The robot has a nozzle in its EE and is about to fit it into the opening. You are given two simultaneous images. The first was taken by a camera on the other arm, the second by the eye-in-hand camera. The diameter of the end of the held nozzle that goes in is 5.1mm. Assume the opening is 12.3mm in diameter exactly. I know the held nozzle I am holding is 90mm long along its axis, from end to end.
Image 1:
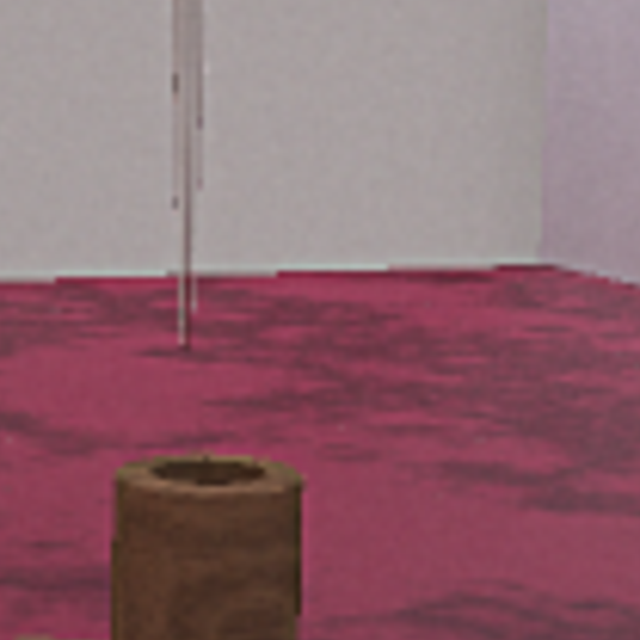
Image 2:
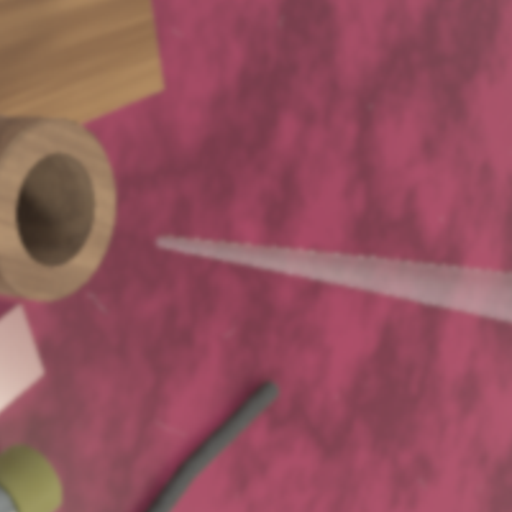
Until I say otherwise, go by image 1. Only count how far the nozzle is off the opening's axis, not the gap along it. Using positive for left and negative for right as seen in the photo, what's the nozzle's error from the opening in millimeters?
+3 mm
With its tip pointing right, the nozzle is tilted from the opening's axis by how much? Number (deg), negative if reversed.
+0.6
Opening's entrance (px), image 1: (208, 472)
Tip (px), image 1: (185, 346)
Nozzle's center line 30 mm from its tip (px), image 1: (188, 56)
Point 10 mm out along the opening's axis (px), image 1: (211, 377)
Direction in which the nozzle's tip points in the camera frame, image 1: [-0.01, 1.00, 0.05]
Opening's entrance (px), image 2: (56, 209)
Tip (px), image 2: (160, 241)
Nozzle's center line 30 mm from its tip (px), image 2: (423, 282)
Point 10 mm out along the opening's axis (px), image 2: (127, 217)
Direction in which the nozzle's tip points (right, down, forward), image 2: [-0.80, -0.18, 0.57]
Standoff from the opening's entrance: 13 mm
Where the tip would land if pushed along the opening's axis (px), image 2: (66, 229)
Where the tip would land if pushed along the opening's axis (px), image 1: (182, 471)
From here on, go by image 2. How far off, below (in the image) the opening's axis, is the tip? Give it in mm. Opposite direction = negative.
+2
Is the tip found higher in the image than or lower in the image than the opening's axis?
Lower
